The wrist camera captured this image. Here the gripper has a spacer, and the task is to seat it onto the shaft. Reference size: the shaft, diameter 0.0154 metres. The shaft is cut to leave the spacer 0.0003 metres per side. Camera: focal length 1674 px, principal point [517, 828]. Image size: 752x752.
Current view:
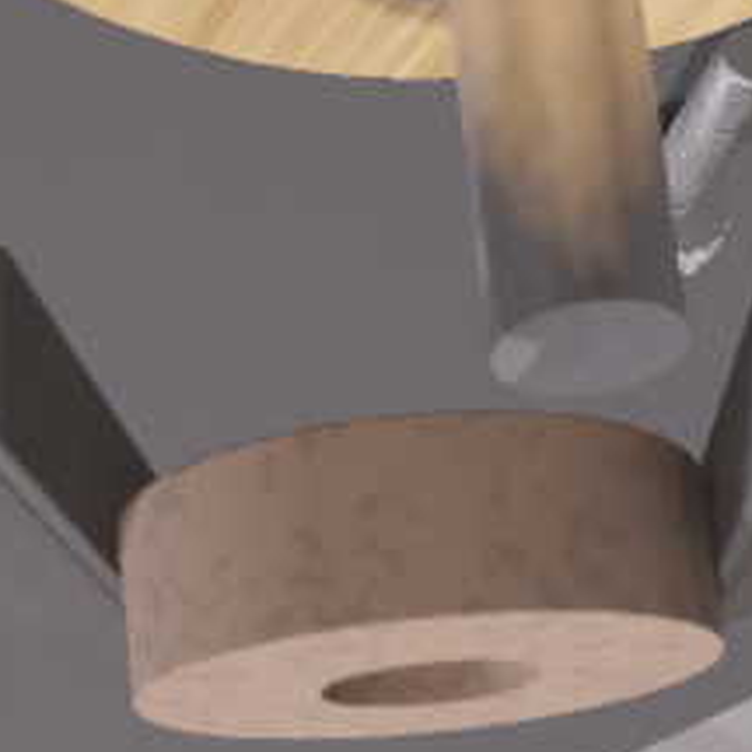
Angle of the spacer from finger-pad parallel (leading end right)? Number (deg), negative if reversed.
-6

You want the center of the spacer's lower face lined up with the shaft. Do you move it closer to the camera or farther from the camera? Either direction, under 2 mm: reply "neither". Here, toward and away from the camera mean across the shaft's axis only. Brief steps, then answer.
Leading end at [414, 513], shaft at [590, 350]
Gap along the axis ≈ 13.5 mm
Pushed straight on, it lands at [395, 341]
Its miss has a component of 34.4 px closer to the camera
Scale that way ≈ 6.25 px/mm
Offset = 34.4 / 6.25 = 5.5 mm
=> farther

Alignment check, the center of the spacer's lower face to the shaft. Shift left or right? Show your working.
Leading end at [414, 513], shaft at [590, 350]
Gap along the axis ≈ 13.5 mm
Pushed straight on, it lands at [395, 341]
Its miss has a component of 192.8 px left
Scale that way ≈ 13.29 px/mm
Offset = 192.8 / 13.29 = 14.5 mm
=> right

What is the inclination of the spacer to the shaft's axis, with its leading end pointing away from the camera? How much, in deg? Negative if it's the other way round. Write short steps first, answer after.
If it were straight, the spacer would be seen about 68° from end-on
It's seen about 73° from end-on
Its tail end leans 73 - 68 = 5° farther from the camera, so its leading end points closer to the camera
=> -5

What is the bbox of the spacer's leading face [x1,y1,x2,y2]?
[118, 408, 701, 588]

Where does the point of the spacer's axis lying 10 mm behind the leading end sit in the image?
[428, 648]

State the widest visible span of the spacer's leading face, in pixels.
585 px

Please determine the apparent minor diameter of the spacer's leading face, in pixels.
172 px

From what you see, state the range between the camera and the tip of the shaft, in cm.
13.4 cm

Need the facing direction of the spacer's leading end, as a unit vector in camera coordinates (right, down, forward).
[-0.11, -0.99, 0.10]

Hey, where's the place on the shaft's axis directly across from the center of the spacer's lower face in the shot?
[612, 516]

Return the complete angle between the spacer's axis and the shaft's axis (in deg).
5°
